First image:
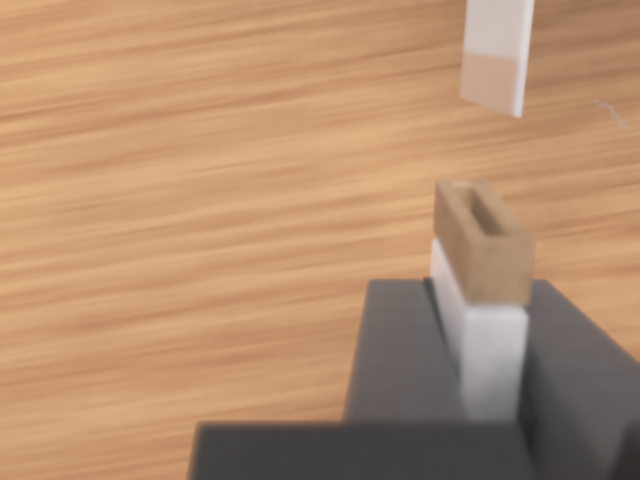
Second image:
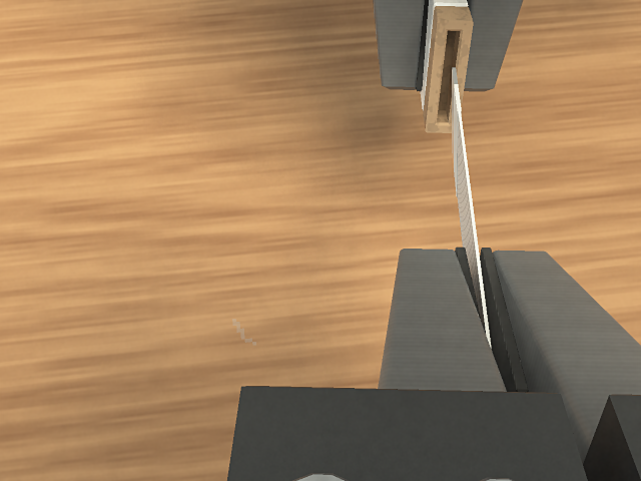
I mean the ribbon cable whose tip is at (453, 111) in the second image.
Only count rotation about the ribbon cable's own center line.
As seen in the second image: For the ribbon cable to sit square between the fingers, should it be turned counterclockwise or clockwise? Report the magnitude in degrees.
clockwise, 7 deg
